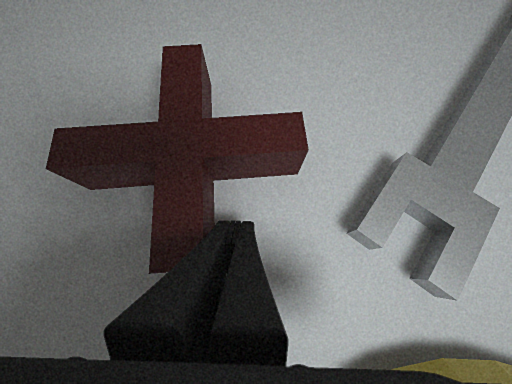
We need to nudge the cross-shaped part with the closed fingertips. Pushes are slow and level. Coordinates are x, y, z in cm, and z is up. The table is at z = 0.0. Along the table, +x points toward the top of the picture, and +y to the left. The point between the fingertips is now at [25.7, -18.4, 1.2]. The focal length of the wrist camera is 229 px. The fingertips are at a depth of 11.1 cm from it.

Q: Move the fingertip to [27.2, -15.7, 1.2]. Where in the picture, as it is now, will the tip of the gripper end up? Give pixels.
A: [183, 203]

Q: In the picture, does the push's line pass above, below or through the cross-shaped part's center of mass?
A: Below it

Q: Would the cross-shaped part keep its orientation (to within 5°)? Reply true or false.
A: false

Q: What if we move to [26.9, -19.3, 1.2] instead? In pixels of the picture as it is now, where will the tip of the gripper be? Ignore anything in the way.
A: [254, 208]
